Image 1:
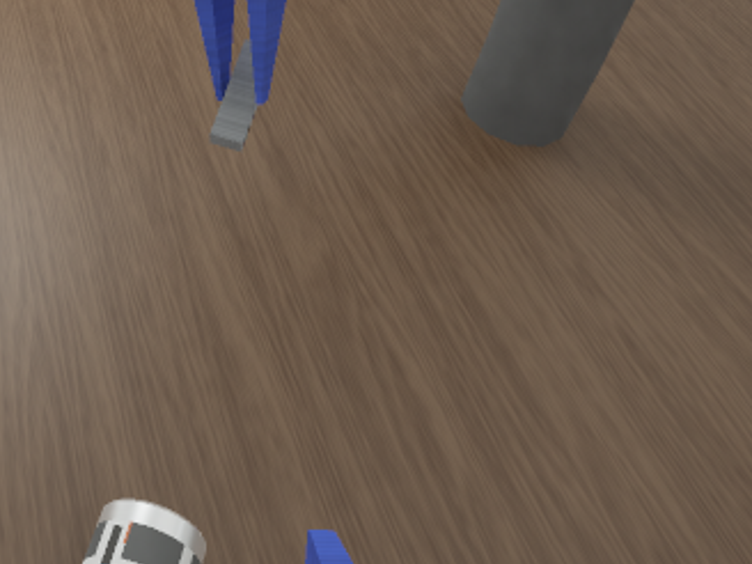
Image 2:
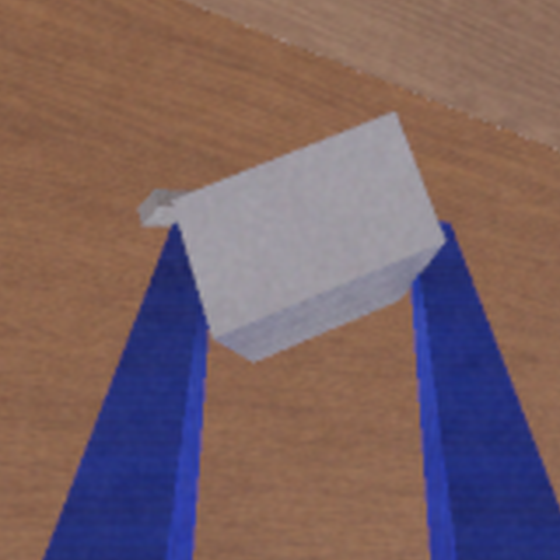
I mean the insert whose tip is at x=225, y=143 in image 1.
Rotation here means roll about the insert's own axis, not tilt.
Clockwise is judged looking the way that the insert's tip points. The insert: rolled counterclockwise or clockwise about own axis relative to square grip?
counterclockwise

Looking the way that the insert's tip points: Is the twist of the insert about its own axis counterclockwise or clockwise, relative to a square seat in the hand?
counterclockwise

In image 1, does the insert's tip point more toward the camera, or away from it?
toward
